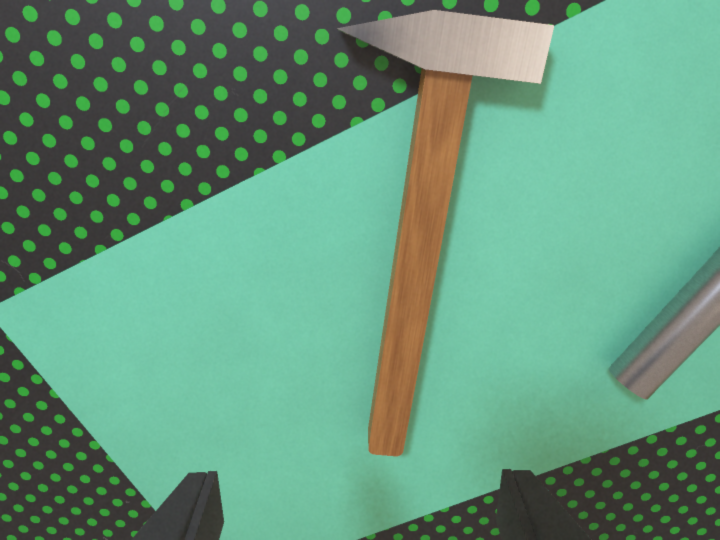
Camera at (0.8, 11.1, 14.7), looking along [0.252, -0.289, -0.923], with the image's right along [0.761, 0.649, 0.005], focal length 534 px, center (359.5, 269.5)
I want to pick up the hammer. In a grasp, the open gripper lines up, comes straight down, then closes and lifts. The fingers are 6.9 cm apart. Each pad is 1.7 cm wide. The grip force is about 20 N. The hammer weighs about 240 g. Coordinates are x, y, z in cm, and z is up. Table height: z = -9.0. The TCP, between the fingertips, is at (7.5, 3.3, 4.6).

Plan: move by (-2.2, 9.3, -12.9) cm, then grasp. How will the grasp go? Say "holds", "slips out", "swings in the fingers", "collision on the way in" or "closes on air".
holds
